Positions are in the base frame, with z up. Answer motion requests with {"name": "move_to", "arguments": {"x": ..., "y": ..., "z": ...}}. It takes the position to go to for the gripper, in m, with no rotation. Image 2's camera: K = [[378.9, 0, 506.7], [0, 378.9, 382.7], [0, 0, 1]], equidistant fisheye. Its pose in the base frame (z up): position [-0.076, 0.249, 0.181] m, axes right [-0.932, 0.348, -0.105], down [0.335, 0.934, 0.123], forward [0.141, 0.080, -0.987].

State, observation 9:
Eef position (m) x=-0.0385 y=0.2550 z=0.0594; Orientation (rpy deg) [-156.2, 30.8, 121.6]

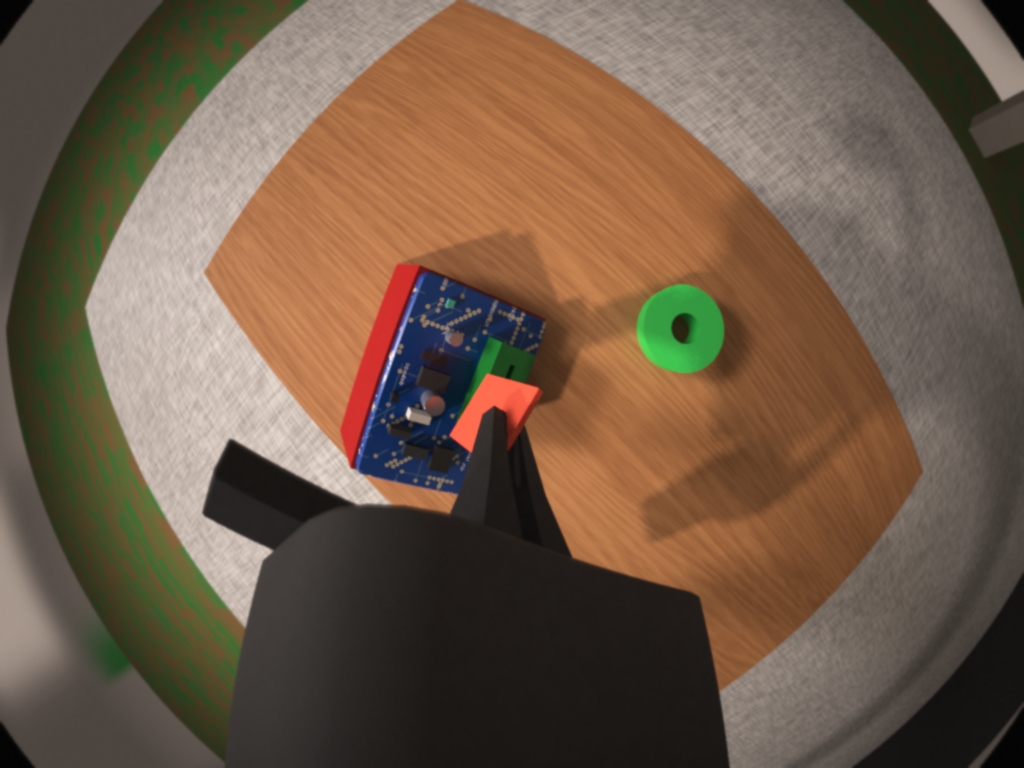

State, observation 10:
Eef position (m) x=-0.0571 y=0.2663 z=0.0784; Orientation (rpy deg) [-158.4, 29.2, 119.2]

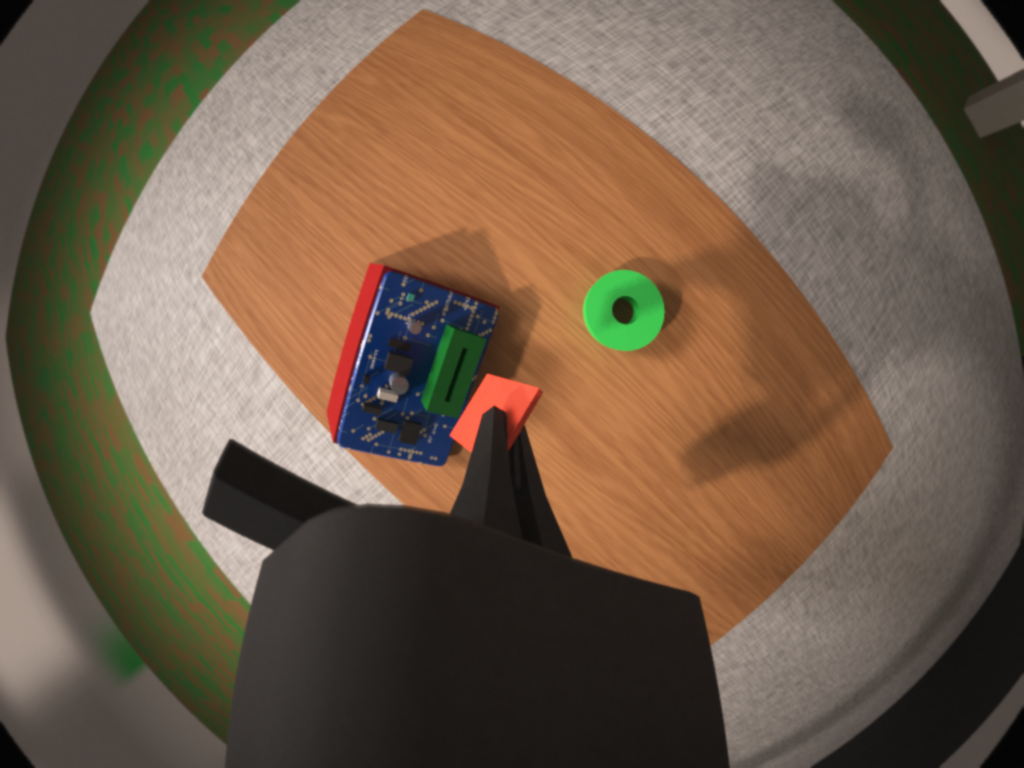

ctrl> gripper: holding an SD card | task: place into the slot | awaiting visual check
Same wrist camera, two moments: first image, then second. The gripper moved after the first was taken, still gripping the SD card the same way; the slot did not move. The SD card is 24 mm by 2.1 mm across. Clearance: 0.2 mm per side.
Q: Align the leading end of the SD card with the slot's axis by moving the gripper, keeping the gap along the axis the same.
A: {"name": "move_to", "arguments": {"x": -0.0612, "y": 0.2677, "z": 0.0760}}
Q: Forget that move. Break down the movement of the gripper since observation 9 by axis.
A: x=-0.0186 y=0.0113 z=0.0190
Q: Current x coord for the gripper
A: -0.0571
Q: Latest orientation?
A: [-158.4, 29.2, 119.2]
